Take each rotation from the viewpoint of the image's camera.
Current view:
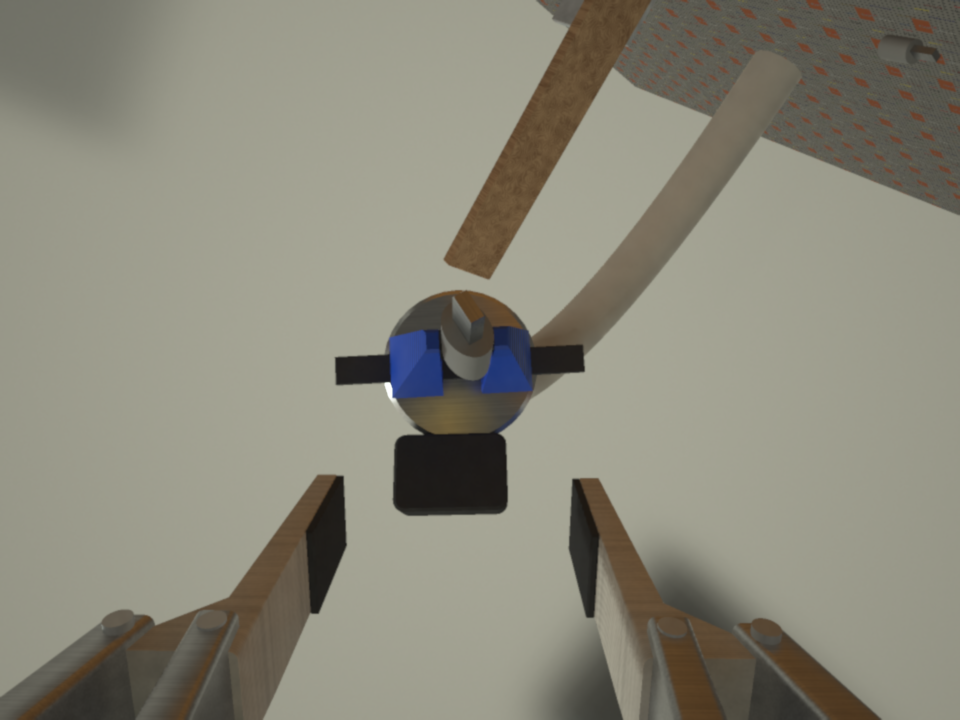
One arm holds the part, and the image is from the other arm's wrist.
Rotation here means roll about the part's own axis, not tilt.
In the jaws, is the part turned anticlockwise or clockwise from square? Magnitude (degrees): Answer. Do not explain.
anticlockwise, 28°
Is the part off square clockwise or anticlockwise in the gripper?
anticlockwise
